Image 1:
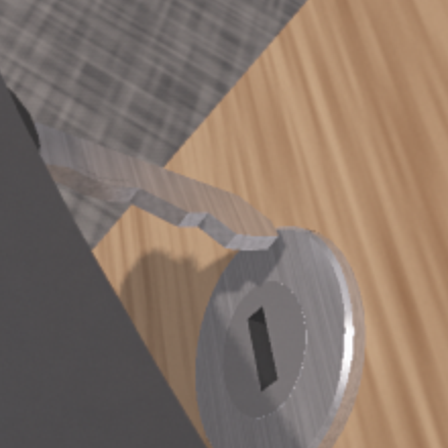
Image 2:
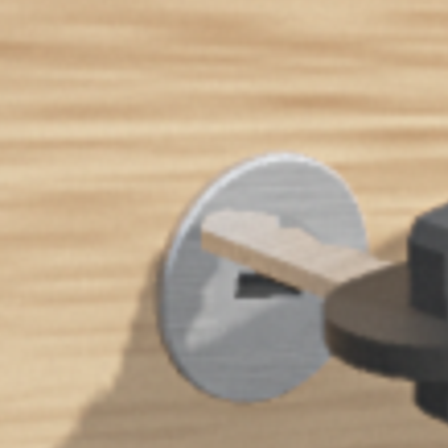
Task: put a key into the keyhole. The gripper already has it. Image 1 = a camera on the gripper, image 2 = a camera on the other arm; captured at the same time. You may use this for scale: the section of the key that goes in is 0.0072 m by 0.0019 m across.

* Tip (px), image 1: (269, 235)
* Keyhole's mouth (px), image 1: (262, 348)
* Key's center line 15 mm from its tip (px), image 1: (136, 188)
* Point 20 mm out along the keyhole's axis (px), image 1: (74, 298)
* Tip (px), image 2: (216, 222)
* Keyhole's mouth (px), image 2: (269, 283)
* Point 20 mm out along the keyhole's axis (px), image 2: (389, 347)
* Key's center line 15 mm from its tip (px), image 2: (306, 257)
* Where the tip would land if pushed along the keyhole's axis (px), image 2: (206, 217)
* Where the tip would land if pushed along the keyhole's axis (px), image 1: (285, 240)
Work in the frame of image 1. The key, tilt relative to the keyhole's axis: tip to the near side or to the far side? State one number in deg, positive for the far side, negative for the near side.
2.5
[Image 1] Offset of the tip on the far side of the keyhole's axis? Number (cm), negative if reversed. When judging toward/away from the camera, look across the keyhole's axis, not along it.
0.0
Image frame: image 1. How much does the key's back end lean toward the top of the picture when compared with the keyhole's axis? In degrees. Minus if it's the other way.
2.9
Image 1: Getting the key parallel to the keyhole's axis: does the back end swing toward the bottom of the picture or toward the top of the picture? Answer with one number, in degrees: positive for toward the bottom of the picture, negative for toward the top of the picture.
2.9
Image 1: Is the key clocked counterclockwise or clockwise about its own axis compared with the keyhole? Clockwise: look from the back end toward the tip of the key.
Counterclockwise
